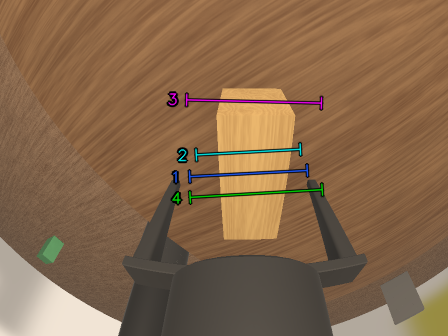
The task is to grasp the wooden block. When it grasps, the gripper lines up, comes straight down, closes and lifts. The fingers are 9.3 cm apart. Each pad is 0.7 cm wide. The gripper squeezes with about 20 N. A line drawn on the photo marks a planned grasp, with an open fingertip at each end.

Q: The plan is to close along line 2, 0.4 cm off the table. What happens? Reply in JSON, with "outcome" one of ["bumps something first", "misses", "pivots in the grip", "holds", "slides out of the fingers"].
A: {"outcome": "holds"}
